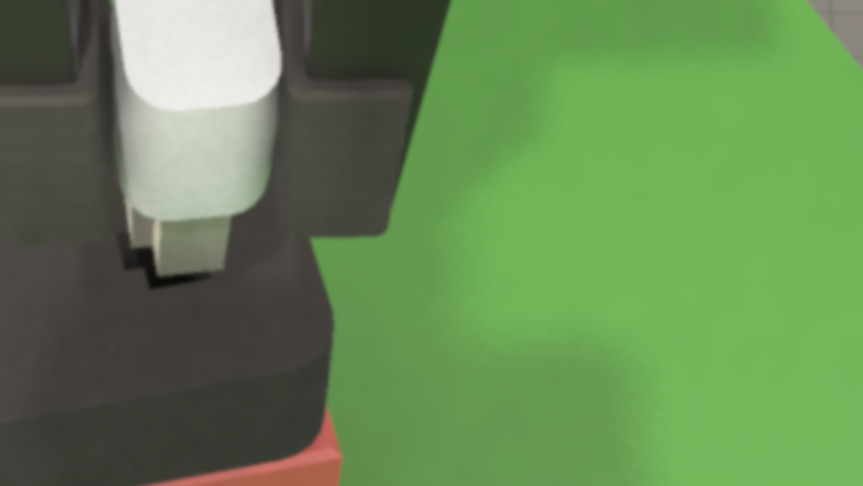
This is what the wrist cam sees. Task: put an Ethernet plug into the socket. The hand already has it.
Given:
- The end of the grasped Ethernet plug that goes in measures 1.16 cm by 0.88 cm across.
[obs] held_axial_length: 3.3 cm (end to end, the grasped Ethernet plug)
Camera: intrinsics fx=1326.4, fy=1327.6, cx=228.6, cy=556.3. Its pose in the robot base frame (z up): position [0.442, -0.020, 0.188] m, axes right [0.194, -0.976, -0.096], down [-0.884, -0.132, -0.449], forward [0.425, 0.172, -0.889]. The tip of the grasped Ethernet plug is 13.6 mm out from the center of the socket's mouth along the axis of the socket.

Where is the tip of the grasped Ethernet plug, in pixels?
[182, 220]
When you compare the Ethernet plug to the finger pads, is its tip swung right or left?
left
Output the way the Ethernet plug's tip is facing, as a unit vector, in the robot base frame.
[0.21, 0.21, -0.95]
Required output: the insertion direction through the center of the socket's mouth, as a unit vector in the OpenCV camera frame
[0.00, 0.47, 0.88]
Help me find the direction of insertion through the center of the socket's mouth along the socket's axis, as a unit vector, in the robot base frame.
[-0.04, 0.09, -1.00]
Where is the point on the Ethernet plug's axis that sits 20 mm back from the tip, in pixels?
[191, 114]
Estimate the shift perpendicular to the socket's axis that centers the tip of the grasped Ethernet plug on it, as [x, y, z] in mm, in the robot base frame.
[8.3, 3.7, 0.0]
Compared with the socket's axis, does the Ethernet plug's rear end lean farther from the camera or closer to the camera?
closer
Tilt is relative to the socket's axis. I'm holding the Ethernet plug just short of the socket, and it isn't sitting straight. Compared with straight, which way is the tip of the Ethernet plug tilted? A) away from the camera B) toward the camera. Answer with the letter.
A
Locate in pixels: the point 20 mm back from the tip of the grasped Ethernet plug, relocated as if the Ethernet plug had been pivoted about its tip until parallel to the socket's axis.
[174, 64]
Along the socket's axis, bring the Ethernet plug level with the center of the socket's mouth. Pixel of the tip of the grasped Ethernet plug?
[186, 305]
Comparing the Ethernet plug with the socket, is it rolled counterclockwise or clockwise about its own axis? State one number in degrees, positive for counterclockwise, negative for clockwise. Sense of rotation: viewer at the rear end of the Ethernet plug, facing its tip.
-4
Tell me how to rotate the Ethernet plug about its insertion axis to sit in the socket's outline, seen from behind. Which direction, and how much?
Counterclockwise, 4 degrees
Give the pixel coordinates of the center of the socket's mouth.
[170, 243]
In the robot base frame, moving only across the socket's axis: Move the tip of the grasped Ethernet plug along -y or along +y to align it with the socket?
+y
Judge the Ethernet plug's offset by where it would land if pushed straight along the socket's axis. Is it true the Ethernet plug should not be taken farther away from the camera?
No
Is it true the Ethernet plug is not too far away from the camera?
Yes
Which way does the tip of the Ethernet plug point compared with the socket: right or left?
Left
